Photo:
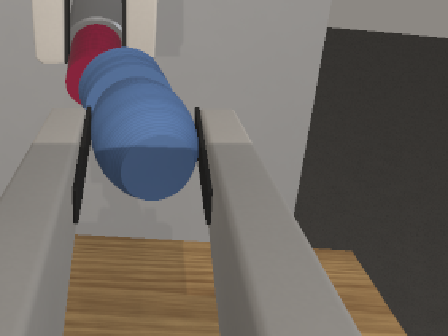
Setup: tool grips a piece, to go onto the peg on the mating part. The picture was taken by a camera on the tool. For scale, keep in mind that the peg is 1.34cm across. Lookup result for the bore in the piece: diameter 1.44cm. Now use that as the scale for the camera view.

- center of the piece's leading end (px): [121, 86]
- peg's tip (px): [94, 82]
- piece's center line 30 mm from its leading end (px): [151, 154]
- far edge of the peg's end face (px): [93, 107]
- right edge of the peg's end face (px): [122, 83]
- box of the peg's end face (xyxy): [65, 56, 122, 107]
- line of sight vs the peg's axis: 26°
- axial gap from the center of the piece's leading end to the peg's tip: 2 mm
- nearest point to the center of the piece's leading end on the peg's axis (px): [93, 85]
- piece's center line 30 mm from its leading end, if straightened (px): [121, 156]
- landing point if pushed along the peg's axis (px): [121, 82]
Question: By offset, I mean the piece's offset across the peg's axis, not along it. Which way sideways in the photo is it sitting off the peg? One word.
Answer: right
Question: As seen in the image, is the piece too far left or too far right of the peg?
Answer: Too far right
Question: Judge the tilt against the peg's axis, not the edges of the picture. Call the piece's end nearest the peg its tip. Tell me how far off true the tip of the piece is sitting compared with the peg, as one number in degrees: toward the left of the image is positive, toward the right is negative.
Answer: 11°
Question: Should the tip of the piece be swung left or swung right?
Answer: It should be swung right.
